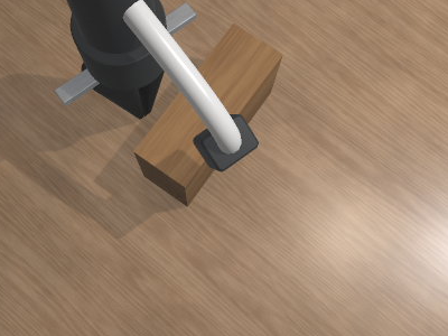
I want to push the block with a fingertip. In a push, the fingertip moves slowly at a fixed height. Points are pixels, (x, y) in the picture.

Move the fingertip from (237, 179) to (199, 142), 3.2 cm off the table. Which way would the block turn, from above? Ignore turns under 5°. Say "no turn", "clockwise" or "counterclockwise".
clockwise
